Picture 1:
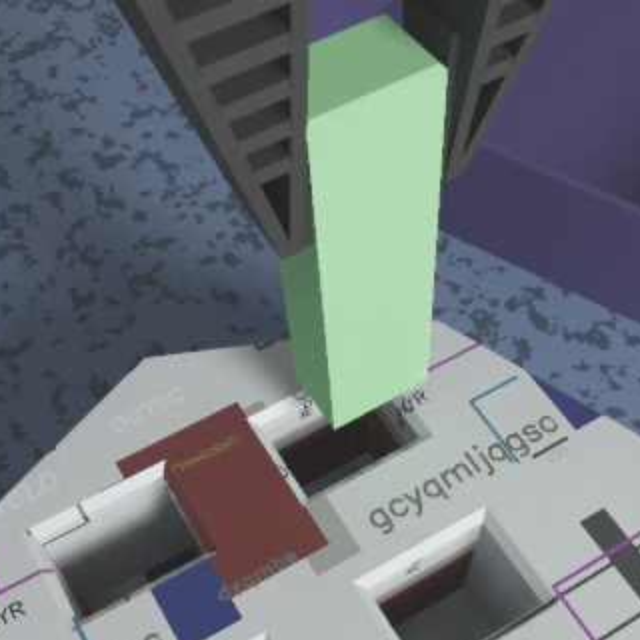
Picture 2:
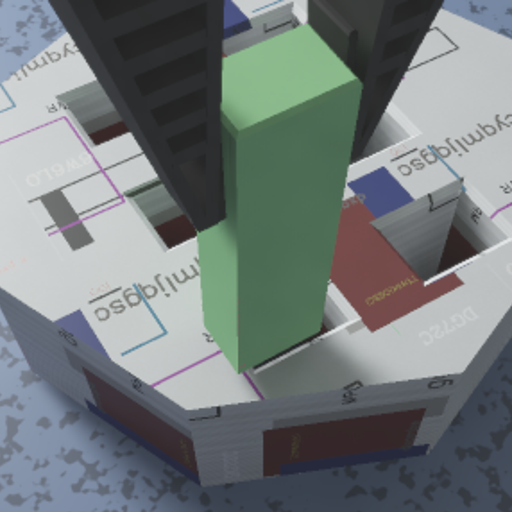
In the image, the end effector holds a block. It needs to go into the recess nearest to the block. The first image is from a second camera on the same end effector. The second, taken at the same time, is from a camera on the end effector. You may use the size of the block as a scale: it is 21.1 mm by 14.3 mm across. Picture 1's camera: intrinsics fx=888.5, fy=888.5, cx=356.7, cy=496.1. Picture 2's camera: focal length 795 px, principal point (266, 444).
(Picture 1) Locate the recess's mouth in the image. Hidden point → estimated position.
(339, 427)
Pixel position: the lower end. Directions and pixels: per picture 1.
(361, 381)
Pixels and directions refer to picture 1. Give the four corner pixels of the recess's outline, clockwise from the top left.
(259, 421), (369, 365), (420, 433), (306, 494)
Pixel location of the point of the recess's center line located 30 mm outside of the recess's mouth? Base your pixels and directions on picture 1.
(336, 333)
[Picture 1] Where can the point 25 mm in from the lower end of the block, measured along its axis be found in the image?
(357, 292)
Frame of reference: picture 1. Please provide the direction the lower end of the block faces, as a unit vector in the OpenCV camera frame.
[0.03, 0.49, 0.87]
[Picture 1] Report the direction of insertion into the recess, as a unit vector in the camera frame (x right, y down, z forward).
[0.00, 0.45, 0.89]
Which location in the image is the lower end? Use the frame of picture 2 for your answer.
(262, 330)
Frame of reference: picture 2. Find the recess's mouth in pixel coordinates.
(281, 311)
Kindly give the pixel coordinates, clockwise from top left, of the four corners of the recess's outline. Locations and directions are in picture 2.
(212, 306), (305, 260), (350, 316), (254, 365)
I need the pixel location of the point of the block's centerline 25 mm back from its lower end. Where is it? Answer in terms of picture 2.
(265, 259)
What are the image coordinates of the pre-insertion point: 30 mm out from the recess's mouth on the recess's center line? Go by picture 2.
(283, 219)
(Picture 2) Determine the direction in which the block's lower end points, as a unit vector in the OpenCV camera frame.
[-0.03, 0.40, 0.91]
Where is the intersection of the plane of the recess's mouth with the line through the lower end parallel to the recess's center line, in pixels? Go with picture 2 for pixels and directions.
(262, 340)
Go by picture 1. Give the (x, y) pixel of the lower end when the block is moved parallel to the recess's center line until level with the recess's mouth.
(361, 392)
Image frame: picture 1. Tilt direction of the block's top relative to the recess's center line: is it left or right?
Left
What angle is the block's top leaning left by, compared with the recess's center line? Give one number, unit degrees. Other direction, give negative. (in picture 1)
2
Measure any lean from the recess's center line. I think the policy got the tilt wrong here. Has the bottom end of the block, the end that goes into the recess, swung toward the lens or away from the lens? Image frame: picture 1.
toward
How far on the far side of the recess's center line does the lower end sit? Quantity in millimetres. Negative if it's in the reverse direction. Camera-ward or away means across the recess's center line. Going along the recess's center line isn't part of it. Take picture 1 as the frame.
7.9
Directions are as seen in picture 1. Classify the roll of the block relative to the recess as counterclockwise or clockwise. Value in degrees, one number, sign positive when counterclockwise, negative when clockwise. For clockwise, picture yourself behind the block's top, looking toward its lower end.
1
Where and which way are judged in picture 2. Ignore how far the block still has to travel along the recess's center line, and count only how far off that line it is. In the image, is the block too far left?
Yes
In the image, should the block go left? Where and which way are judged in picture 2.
No
